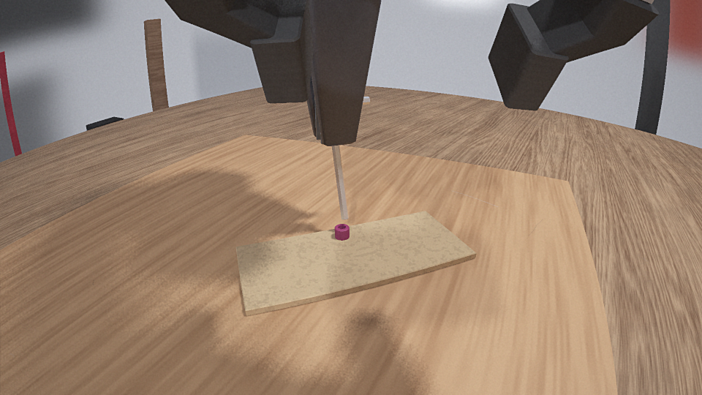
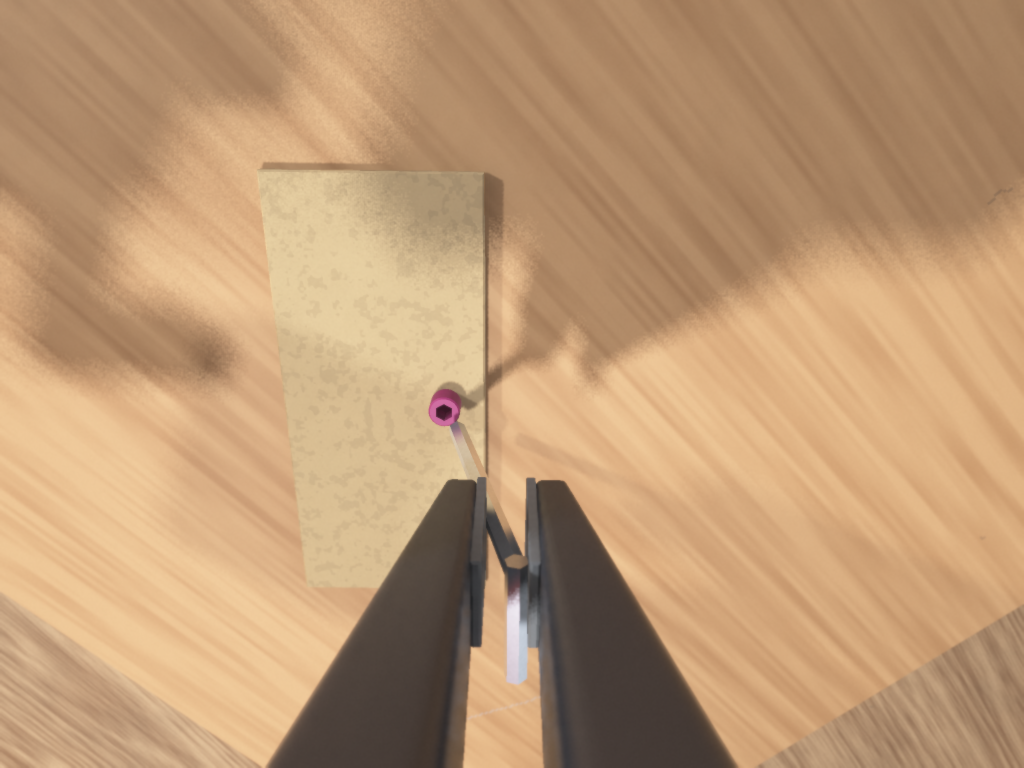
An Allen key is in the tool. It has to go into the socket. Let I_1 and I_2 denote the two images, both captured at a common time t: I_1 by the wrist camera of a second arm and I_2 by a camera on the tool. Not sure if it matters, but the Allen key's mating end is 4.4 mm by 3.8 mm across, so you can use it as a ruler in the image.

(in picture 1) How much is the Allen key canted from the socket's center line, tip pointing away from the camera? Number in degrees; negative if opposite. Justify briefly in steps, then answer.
Tip at x=345, y=218
30 mm back along its center line: x=338, y=166
If it were straight, that would be at x=344, y=168
The difference has a component of 4.0 px further from the camera
At about 0.64 px/mm, that's 4.0 / 0.64 = 6.2 mm
Its rear end leans asin(6.2 / 30) = 12° that way, so its tip points nearer to the camera
Final answer: -12
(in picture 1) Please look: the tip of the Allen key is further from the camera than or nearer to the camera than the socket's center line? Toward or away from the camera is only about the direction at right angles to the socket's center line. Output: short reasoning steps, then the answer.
Picture 1: tip at x=345, y=218, socket at x=341, y=227
Picture 2: tip at x=456, y=428, socket at x=444, y=412
Let g be the gap along the axis, d the offset away from picture 1's camera, and s the offset to the right in picture 1
s ≈ 1.9 mm
In picture 1 it looks 4.5 mm out along the axis: 0.87 g + 0.5 d = 4.5
In picture 2 it looks 4.1 mm across the axis (right is positive): 0.99 d - 0.1 s = 4.1
Solving: g = 2.7 mm, d = 4.3 mm
Final answer: further
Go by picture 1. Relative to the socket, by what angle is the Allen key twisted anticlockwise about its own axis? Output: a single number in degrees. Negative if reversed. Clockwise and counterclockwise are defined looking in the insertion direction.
0
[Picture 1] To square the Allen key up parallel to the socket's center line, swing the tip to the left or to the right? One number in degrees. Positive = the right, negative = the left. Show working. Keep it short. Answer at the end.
Tip at x=345, y=218
30 mm back along its center line: x=338, y=166
If it were straight, that would be at x=344, y=168
The difference has a component of 6.0 px to the left
At about 1.88 px/mm, that's 6.0 / 1.88 = 3.2 mm
Its rear end leans asin(3.2 / 30) = 6° that way, so its tip points to the right
Final answer: -6
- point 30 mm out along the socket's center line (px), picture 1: x=340, y=176
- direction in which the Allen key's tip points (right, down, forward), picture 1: [0.12, 0.97, 0.22]
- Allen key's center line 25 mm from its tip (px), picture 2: x=474, y=471
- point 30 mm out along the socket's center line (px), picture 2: x=431, y=468
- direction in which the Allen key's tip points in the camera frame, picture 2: [-0.24, -0.33, 0.92]
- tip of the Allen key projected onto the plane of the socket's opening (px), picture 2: x=457, y=423
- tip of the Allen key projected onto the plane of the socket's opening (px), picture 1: x=345, y=223
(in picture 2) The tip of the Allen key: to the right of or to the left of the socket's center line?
right
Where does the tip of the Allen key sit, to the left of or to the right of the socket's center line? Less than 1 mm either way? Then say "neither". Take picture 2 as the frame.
right
